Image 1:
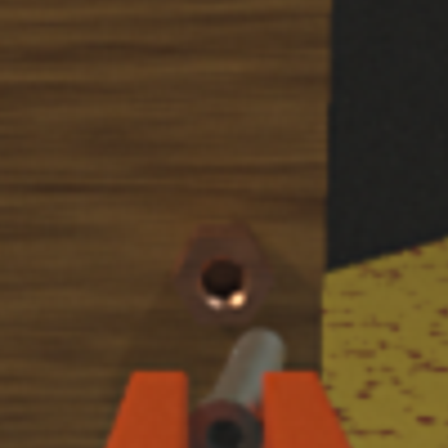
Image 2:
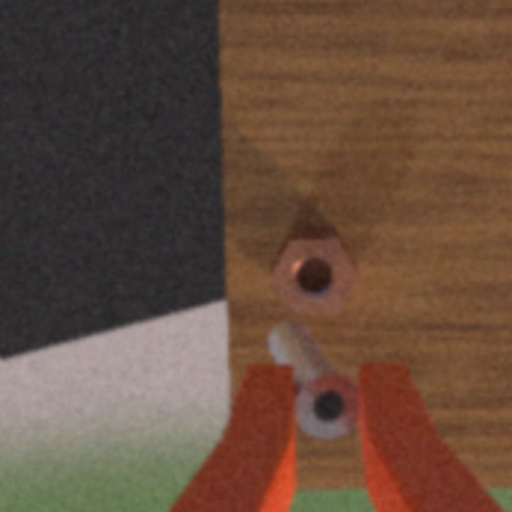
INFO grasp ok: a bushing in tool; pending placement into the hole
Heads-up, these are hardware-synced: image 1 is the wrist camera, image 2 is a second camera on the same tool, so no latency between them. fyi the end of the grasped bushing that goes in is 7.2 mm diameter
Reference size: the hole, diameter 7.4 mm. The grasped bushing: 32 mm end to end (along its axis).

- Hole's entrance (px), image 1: (223, 281)
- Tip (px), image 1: (260, 353)
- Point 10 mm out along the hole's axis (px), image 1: (224, 297)
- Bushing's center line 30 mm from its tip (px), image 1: (226, 432)
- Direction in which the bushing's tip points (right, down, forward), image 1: [0.19, -0.33, 0.93]
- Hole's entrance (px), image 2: (314, 276)
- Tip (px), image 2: (290, 341)
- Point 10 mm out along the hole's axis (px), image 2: (315, 290)
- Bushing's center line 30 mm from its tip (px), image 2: (326, 402)
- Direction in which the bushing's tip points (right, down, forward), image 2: [-0.17, -0.30, 0.94]
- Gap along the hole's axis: 39.8 mm
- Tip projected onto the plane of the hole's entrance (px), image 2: (291, 278)
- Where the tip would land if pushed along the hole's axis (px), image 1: (249, 279)
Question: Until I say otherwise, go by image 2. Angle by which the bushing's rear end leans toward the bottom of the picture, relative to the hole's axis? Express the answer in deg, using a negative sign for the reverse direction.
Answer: -1
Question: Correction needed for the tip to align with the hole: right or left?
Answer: Right
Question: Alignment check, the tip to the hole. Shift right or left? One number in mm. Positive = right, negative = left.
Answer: 4.5
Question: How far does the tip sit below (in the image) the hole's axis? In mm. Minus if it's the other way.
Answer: 0.3
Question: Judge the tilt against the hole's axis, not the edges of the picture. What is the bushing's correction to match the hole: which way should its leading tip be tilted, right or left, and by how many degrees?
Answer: Right, 10 degrees
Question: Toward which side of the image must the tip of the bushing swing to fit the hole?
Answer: Right
